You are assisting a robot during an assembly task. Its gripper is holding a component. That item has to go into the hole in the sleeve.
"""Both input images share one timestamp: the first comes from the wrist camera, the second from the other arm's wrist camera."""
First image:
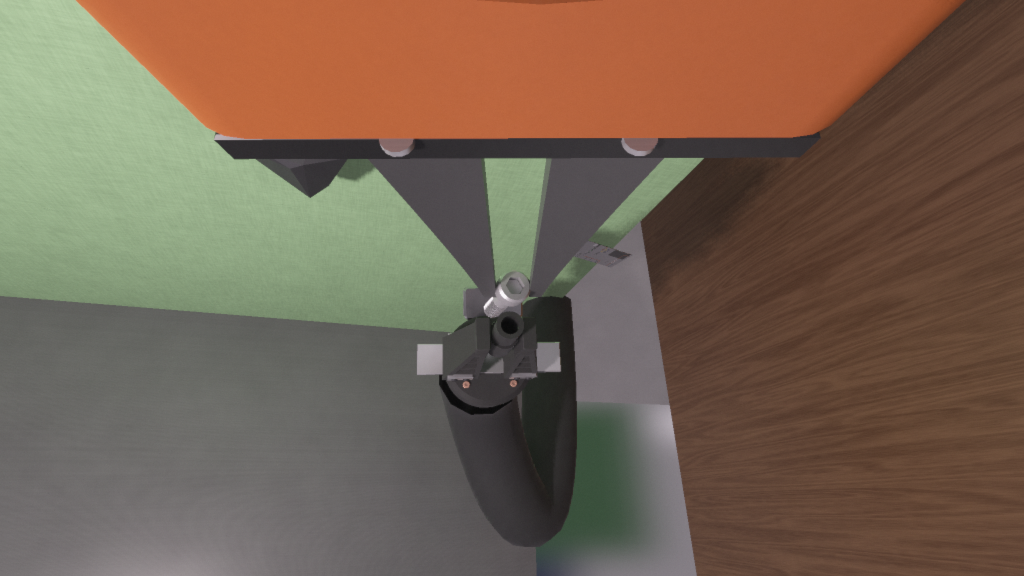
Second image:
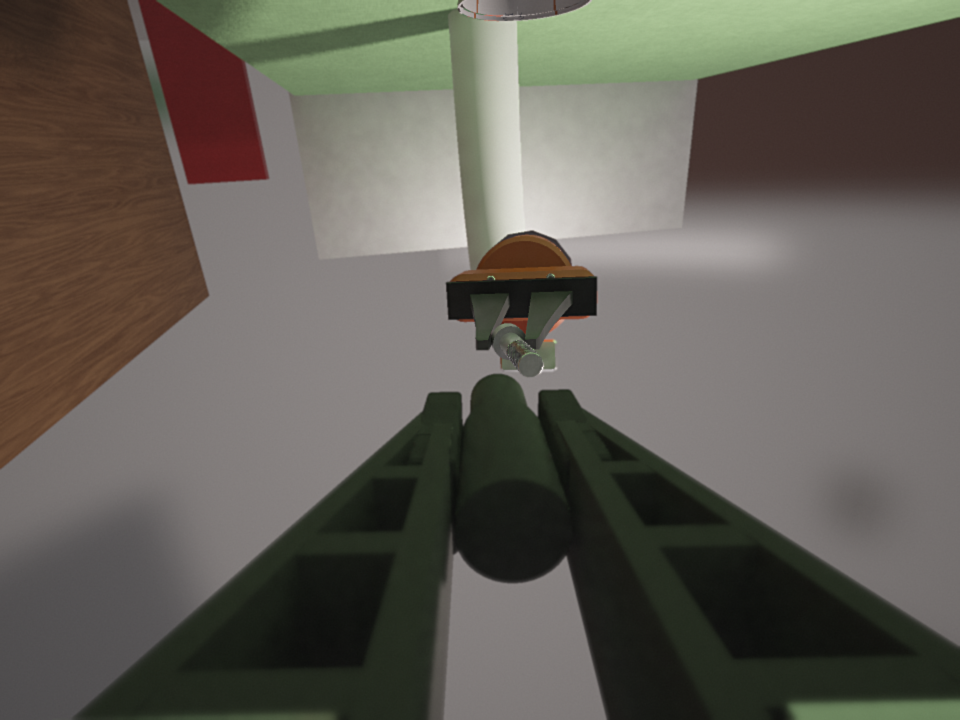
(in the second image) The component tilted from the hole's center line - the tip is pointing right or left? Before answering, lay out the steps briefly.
Tip at [531, 365]
30 mm back along its center line: [511, 344]
If it were straight, that would be at [521, 343]
The difference has a component of 10.6 px left
At about 2.83 px/mm, that's 10.6 / 2.83 = 3.7 mm
Its back end leans asin(3.7 / 30) = 7° that way, so its tip points right
Answer: right
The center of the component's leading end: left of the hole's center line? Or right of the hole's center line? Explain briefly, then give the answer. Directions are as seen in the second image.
Tip at [531, 365], hole at [497, 399]
Gap along the axis ≈ 22.6 mm
Pushed straight in, it lands at [540, 388]
Its miss has a component of 44.4 px right
Scale that way ≈ 3.98 px/mm
Offset = 44.4 / 3.98 = 11.2 mm
Answer: right
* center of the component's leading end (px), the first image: [492, 309]
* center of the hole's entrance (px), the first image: [510, 324]
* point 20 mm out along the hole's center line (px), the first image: [515, 316]
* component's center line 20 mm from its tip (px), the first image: [503, 298]
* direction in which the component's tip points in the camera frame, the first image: [-0.26, 0.26, 0.93]
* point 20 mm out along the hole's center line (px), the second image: [494, 377]
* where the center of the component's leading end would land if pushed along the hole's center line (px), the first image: [487, 319]
